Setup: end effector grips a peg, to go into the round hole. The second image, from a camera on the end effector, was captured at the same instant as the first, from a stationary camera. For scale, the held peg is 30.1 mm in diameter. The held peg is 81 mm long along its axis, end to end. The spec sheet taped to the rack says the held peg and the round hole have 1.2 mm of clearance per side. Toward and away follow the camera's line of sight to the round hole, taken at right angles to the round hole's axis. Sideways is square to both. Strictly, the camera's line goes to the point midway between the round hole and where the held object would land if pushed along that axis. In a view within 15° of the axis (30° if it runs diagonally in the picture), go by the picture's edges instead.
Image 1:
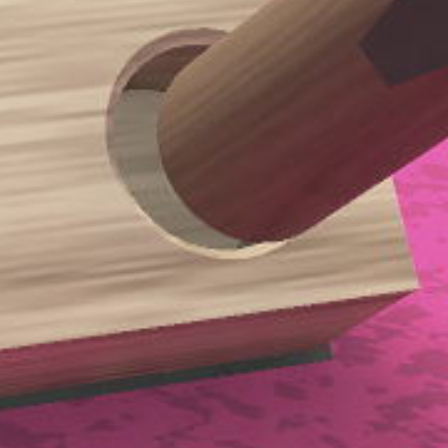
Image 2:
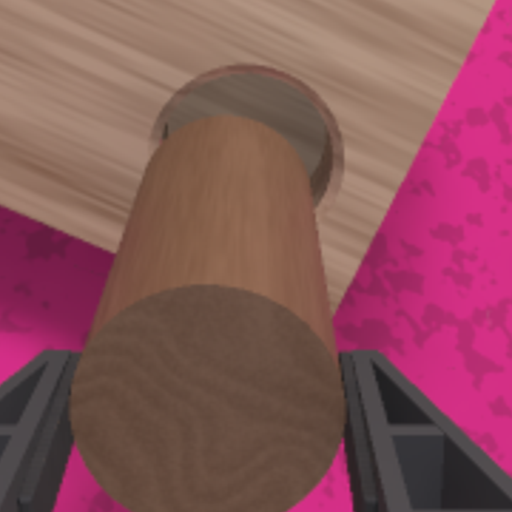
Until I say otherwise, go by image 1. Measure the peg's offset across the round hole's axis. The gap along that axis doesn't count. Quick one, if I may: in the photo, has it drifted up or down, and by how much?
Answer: Down, 3 mm
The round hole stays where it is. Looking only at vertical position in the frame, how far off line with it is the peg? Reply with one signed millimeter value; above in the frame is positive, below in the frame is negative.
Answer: -3 mm
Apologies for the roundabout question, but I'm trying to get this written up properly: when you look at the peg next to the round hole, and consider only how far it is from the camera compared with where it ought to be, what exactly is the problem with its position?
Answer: It's too close to the camera
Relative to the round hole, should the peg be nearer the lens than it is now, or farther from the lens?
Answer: Farther
